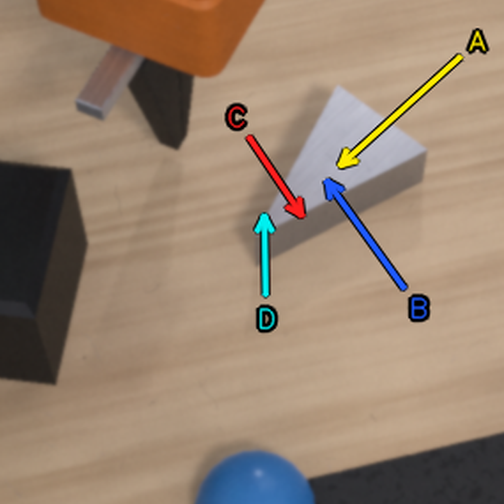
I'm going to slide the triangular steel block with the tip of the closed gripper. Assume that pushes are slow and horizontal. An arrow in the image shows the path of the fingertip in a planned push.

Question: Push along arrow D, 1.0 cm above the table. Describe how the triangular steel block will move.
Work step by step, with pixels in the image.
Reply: The push goes from (265, 294) to (264, 216).
In the image, it goes mostly up.
The center of mass is at (339, 171).
The push's line passes left of the center of mass.
Pushing up, left of the center of mass, turns it clockwise.
Answer: It slides, and turns clockwise by about 25° (seen from above).
